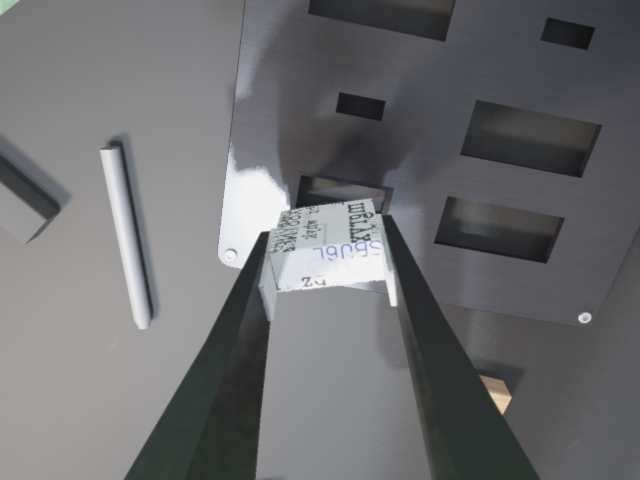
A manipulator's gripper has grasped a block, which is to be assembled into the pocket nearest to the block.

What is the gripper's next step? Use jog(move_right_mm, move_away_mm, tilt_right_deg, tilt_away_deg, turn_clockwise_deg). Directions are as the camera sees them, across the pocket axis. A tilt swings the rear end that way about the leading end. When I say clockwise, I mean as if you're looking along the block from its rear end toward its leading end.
jog(4.4, -3.6, 0, 0, 19)

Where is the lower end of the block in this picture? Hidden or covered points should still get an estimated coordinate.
[328, 221]

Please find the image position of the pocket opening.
[340, 201]

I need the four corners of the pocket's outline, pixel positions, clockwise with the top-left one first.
[300, 175], [387, 192], [379, 226], [294, 211]

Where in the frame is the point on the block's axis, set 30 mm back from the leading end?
[328, 257]

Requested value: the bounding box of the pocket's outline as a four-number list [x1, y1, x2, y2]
[294, 175, 387, 226]

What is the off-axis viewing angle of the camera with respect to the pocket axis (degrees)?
18°

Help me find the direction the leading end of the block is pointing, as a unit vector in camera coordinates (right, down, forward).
[0.01, -0.38, 0.92]

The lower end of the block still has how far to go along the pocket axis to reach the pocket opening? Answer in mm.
11.1 mm

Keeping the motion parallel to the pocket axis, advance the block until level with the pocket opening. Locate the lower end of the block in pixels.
[328, 211]

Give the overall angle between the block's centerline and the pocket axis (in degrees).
0°
